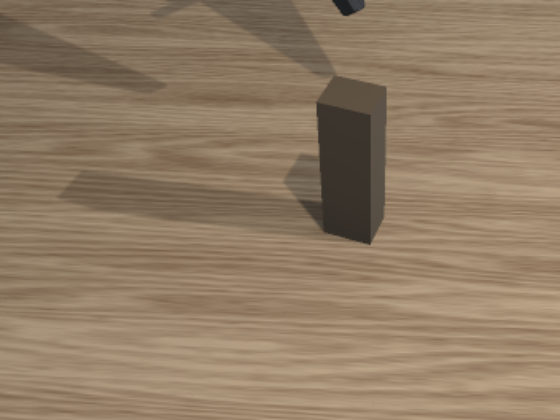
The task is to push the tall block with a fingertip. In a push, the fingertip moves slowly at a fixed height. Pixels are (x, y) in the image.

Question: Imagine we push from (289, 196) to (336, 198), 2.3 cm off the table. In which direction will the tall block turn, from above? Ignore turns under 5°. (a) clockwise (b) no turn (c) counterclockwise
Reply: b

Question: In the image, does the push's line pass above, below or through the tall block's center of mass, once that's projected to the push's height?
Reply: Through it

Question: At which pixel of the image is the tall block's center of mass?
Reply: (353, 164)

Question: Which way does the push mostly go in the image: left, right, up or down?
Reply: right
